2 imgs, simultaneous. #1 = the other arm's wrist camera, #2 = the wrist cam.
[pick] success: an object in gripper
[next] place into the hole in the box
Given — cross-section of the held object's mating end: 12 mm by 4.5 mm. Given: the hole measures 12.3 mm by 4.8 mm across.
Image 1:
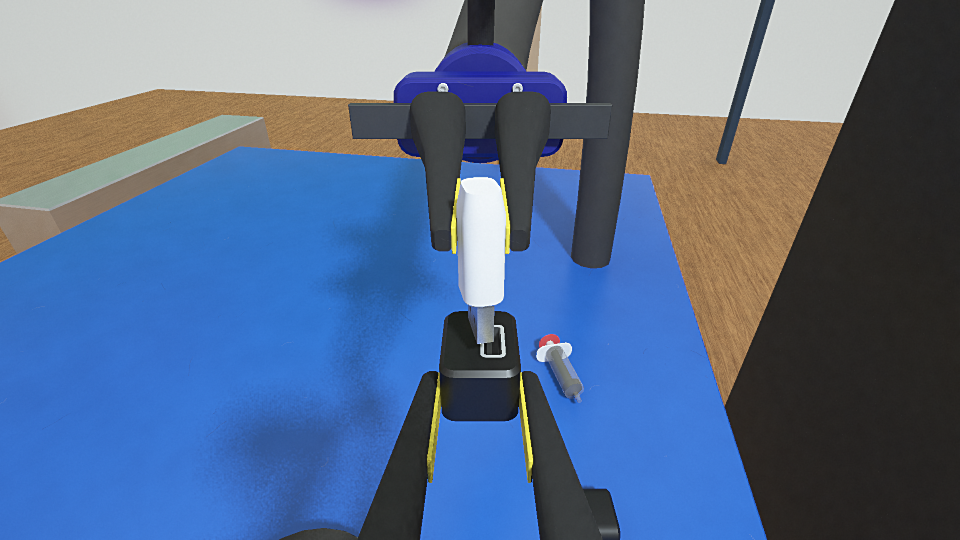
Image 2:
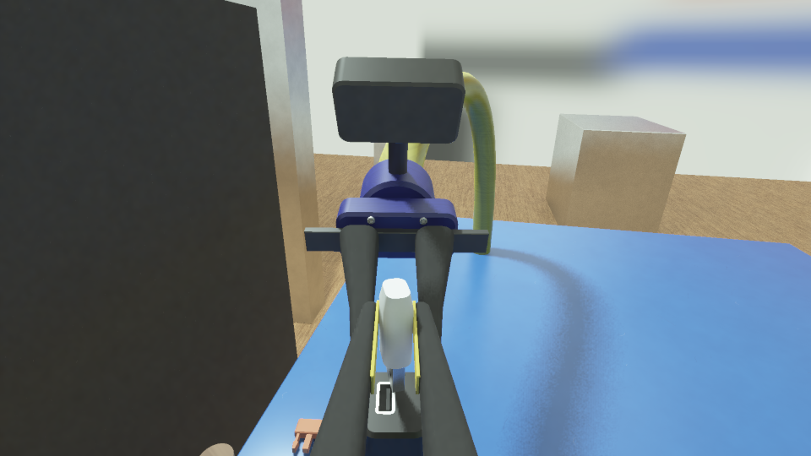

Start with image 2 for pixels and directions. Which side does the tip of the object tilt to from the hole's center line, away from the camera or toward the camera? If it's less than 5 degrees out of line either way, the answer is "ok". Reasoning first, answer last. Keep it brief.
If it were straight, the object would be seen about 43° from end-on
It's seen about 43° from end-on
Its back end leans 43 - 43 = 0°
So: ok
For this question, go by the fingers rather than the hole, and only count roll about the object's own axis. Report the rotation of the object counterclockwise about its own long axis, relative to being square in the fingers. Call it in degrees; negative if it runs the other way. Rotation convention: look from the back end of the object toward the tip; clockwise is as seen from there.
12
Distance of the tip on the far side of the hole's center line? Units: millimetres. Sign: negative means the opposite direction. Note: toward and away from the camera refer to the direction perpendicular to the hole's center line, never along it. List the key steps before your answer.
Image 2: tip at (395, 379), hole at (385, 397)
Image 1: tip at (480, 329), hole at (492, 340)
Let g be the gap along the axis, d the offset away from image 2's camera, and s the offset to the right in image 2
s ≈ 3.4 mm
In image 2 it looks 6.1 mm out along the axis: 0.65 g + 0.76 d - 0.01 s = 6.1
In image 1 it looks 2.8 mm out along the axis: 0.78 g - 0.62 d - 0.03 s = 2.8
Solving: g = 6.0 mm, d = 2.9 mm
So: 2.9
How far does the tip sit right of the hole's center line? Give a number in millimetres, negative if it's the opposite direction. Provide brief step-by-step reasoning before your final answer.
Tip at (395, 379), hole at (385, 397)
Gap along the axis ≈ 6.0 mm
Pushed straight in, it lands at (394, 390)
Its miss has a component of 9.2 px right
Scale that way ≈ 2.68 px/mm
Offset = 9.2 / 2.68 = 3.4 mm
So: 3.4
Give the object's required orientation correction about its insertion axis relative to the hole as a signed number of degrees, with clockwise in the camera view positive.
12°
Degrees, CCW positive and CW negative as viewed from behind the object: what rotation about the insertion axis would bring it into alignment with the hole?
-12°
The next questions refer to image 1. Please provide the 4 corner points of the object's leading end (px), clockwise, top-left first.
(468, 318), (483, 316), (494, 342), (477, 344)
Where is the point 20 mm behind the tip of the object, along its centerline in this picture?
(480, 265)
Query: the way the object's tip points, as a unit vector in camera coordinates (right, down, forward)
[0.00, 0.87, 0.50]
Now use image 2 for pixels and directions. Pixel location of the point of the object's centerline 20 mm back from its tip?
(395, 337)
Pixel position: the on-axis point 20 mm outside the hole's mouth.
(385, 356)
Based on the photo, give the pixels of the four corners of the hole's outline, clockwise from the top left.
(379, 384), (392, 384), (391, 411), (378, 411)
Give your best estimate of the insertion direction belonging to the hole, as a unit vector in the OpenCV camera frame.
[-0.02, 0.90, 0.43]
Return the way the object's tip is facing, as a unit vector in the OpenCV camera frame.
[-0.02, 0.90, 0.43]
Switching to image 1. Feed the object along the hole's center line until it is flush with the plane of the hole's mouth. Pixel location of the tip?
(480, 347)
